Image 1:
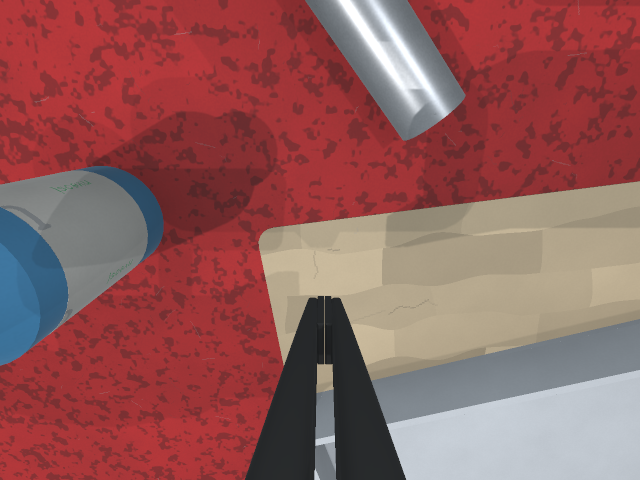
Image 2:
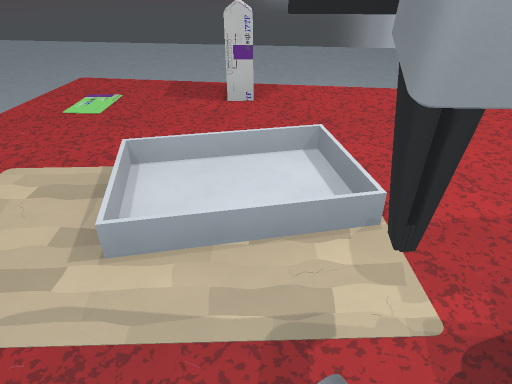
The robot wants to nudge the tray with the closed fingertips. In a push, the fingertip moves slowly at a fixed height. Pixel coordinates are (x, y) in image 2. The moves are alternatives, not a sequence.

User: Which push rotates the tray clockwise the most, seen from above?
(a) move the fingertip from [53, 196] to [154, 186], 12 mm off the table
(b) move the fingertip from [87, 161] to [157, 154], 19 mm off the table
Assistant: (b)

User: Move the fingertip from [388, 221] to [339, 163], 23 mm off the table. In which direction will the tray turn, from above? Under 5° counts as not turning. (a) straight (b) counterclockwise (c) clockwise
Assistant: b

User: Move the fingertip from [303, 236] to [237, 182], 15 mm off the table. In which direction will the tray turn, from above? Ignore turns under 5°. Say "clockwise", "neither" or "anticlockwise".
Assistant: neither

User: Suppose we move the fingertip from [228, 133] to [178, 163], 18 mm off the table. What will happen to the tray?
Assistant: It slides, and turns counterclockwise by about 25° (seen from above).

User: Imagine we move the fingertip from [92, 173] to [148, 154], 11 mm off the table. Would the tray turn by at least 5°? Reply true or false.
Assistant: true

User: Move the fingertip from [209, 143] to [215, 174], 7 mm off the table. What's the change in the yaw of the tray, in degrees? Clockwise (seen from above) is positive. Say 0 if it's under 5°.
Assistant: -9

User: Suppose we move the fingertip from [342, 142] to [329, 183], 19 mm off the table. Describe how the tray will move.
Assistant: It slides, and turns clockwise by about 20° (seen from above).

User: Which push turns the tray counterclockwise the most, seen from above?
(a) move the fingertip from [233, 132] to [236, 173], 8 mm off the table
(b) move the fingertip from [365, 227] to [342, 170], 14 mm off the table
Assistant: (b)
